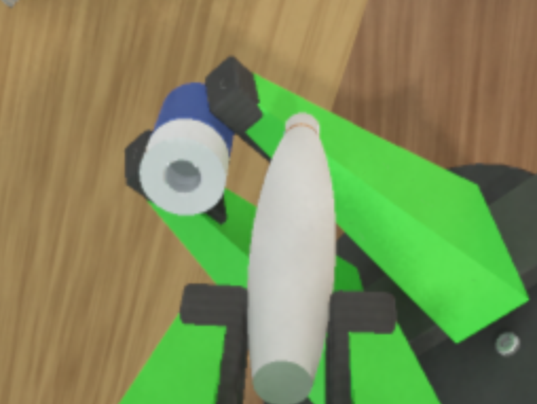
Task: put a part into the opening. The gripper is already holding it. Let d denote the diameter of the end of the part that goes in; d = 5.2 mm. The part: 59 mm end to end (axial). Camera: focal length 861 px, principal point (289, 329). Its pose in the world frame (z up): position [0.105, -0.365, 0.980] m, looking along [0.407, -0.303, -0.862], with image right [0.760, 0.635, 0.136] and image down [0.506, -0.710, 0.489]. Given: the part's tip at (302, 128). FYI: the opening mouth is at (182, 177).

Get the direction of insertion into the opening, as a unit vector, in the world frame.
[0.04, 0.20, -0.98]
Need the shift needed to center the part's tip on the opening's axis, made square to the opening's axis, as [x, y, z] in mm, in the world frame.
[-8.3, -19.5, -4.4]
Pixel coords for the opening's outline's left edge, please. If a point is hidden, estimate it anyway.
(164, 174)
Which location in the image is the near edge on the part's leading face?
(305, 112)
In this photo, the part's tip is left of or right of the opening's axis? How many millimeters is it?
right, 17.2 mm
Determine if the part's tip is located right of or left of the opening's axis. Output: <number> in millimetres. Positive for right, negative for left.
+17.2
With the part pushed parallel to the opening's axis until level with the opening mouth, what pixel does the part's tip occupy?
(302, 121)
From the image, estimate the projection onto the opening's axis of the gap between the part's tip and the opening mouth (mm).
2.5 mm
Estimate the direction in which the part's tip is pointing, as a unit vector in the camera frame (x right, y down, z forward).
[0.04, -0.60, 0.80]
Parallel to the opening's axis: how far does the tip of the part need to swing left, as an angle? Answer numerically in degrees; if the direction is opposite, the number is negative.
+1.0
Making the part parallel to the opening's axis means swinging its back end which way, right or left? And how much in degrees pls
right, 1.0°
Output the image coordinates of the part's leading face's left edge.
(285, 125)
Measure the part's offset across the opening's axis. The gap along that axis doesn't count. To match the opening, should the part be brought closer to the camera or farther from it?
Farther
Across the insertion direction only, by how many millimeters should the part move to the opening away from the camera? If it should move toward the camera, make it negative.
+13.1 mm
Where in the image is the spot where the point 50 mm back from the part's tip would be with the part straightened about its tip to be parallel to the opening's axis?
(295, 326)
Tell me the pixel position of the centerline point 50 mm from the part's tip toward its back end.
(287, 325)
